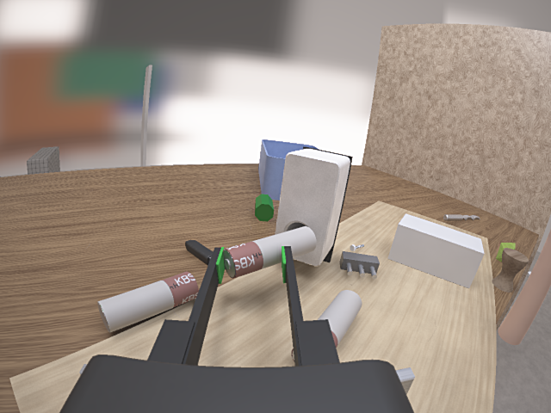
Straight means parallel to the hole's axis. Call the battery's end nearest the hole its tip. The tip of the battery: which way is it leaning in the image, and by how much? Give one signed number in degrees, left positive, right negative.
-30.4°
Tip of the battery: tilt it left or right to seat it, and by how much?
Left by 30.4°
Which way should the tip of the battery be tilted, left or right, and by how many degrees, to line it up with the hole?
Left, 30.4 degrees
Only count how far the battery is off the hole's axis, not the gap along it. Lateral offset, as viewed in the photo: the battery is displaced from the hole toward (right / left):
Right
